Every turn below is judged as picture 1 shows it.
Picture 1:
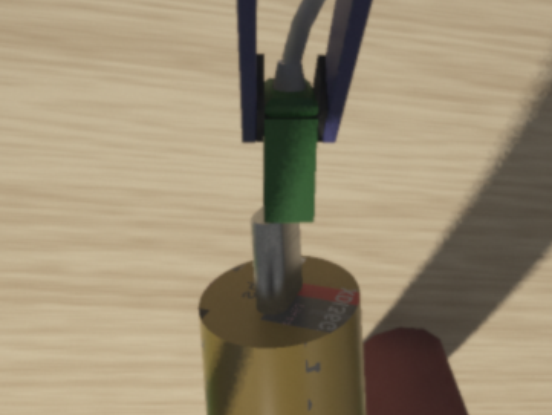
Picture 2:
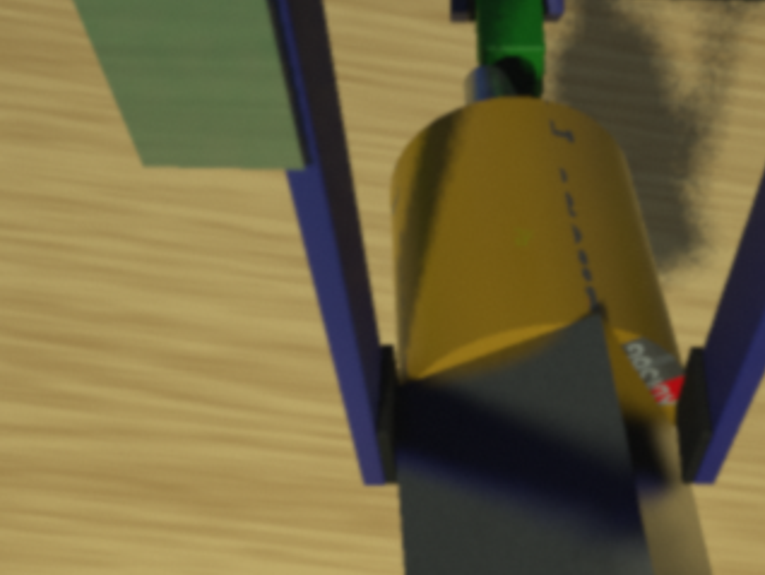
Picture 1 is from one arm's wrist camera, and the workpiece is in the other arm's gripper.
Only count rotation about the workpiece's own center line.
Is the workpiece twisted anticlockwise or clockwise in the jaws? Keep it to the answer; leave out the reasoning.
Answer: clockwise
